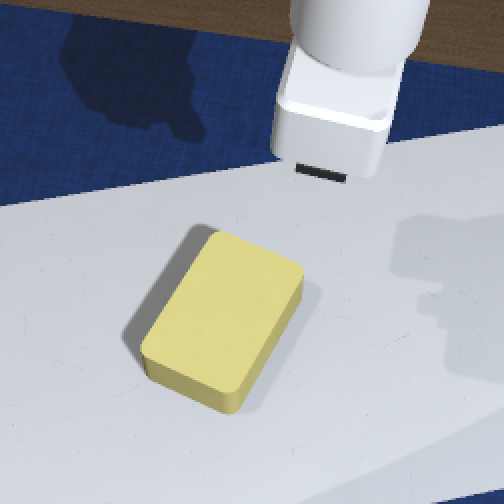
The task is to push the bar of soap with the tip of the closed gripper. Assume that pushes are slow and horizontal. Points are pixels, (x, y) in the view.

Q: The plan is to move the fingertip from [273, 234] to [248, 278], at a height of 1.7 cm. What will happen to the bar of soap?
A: It slides along with almost no turn.
